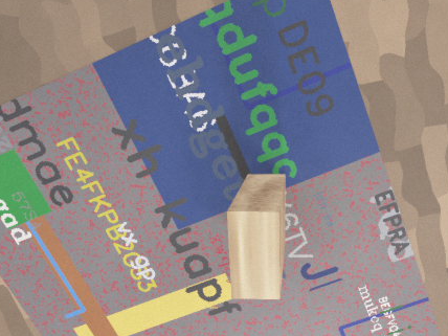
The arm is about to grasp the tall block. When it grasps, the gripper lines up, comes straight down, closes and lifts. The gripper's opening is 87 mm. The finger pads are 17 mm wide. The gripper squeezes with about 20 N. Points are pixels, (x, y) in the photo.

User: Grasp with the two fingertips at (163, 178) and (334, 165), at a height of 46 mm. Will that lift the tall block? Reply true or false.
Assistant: false
